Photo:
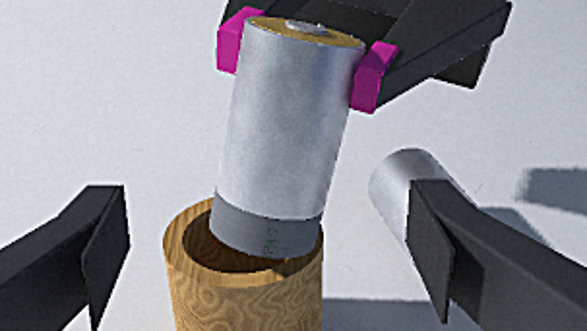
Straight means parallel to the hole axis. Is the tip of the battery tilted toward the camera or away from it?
toward
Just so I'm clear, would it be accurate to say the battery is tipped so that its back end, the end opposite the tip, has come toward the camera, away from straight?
No
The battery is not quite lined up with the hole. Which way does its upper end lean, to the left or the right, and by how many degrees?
To the right, 14°
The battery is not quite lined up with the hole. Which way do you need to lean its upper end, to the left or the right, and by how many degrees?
To the left, 14°
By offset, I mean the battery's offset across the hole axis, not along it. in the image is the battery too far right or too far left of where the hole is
too far right
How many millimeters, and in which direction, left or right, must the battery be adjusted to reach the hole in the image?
6.0 mm, left
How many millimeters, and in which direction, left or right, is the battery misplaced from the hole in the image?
6.0 mm, right
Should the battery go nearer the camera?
No
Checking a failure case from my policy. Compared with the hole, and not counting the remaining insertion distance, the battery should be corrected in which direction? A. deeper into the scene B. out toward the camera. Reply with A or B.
A
